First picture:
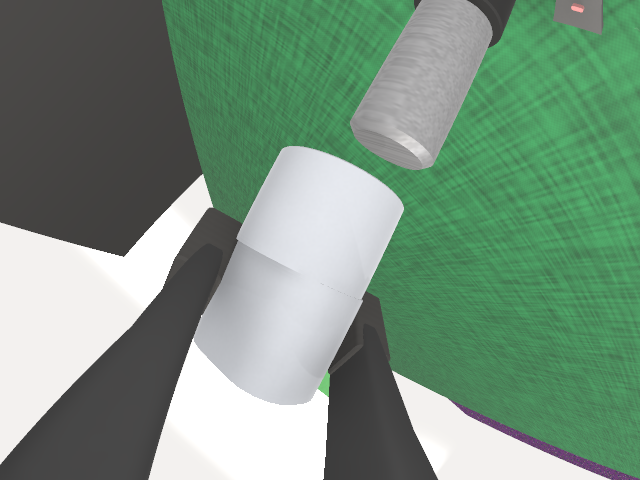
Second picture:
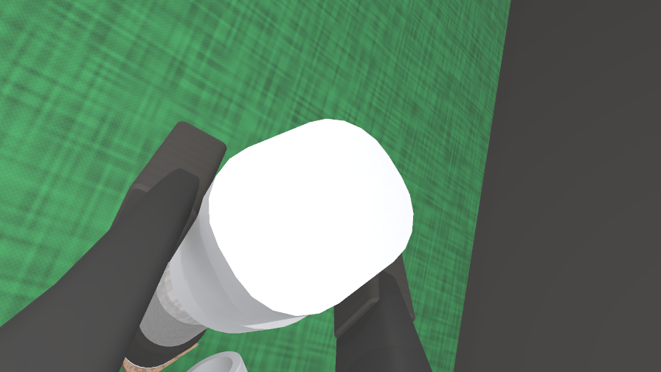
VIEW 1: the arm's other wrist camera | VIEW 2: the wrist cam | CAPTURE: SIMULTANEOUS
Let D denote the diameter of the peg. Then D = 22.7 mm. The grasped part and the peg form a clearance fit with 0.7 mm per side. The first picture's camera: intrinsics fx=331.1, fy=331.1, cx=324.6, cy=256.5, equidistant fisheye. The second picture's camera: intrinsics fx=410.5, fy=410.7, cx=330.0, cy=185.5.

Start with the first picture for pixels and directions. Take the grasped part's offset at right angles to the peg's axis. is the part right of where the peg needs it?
no

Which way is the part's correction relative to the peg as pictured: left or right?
Right

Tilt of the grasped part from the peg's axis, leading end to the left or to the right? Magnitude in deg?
2 deg left

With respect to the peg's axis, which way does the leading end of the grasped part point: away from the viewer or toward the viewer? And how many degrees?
7 deg away

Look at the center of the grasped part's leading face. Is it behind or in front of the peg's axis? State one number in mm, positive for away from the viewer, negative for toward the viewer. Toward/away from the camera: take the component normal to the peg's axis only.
1
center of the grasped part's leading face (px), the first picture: [342, 181]
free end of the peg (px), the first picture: [387, 150]
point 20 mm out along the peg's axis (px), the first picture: [349, 222]
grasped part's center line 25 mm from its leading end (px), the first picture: [295, 274]
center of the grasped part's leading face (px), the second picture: [238, 264]
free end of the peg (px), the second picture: [202, 279]
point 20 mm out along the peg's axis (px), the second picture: [222, 257]
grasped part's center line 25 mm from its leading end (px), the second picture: [270, 242]
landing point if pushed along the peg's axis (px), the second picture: [225, 276]
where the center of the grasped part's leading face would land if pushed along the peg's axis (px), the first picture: [364, 139]
